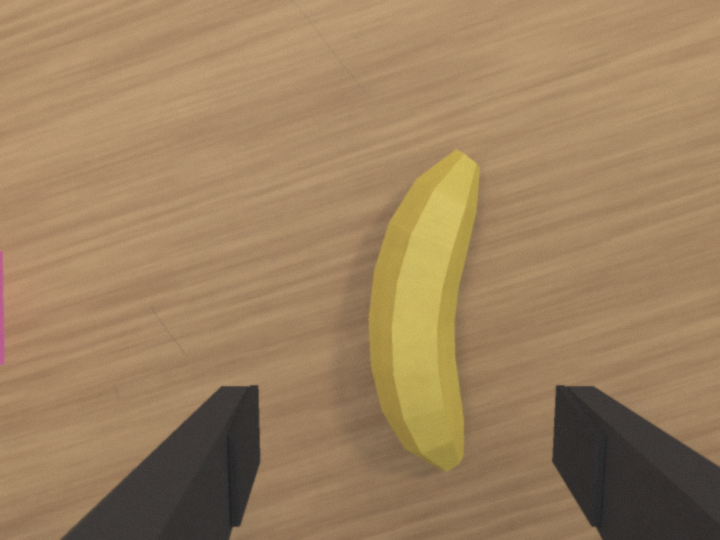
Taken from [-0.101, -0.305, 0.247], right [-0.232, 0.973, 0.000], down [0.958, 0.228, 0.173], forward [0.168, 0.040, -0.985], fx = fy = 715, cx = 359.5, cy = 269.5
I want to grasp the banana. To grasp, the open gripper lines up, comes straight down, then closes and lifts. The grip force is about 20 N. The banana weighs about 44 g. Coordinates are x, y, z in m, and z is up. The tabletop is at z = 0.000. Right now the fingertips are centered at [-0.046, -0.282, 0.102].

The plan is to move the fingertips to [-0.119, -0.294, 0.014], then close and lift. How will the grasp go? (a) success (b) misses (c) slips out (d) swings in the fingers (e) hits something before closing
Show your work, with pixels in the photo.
Open fingertips: [309, 97] and [507, 97]
Their height above the table: 0.014 m
Way in: clear.
Between the pads: nothing. They close 0.015 m to the side of it.
Answer: b
